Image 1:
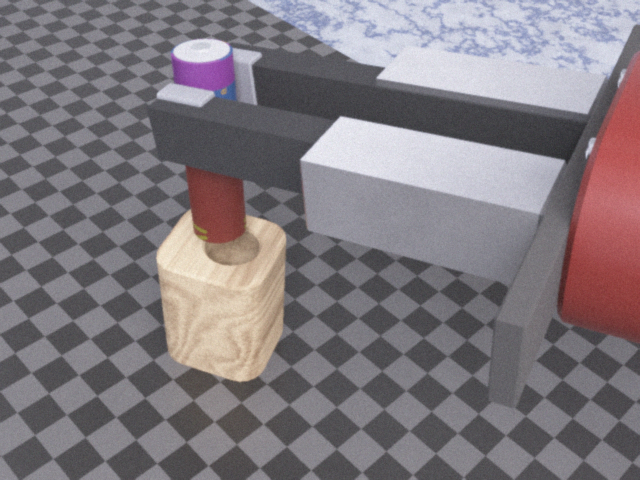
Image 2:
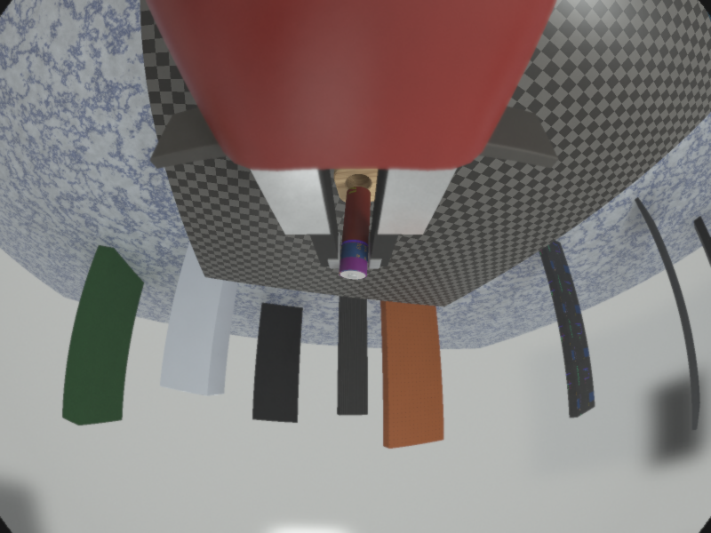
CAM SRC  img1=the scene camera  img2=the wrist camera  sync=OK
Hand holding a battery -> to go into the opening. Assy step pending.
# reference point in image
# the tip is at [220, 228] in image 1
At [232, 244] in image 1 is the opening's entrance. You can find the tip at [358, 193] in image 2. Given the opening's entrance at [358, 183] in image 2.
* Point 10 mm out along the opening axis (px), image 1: [231, 223]
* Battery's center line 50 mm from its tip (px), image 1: [206, 96]
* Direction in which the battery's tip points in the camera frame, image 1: [0.01, 0.80, 0.60]
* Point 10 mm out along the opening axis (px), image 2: [358, 193]
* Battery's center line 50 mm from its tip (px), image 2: [354, 254]
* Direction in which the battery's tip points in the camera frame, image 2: [0.06, -0.93, 0.35]
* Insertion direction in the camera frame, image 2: [0.00, -0.89, 0.45]
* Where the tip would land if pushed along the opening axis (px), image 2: [358, 187]
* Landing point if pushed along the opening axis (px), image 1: [220, 240]
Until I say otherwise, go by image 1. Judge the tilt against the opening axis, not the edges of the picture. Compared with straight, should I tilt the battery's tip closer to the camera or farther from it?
Farther from the camera.
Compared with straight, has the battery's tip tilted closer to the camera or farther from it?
Closer to the camera.
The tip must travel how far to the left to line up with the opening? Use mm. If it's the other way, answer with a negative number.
-3.9
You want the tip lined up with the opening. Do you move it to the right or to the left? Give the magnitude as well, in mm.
Right, 3.9 mm
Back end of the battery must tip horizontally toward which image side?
Right
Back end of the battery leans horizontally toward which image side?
Left
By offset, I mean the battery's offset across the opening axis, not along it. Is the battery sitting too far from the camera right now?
Yes
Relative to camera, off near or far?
Far
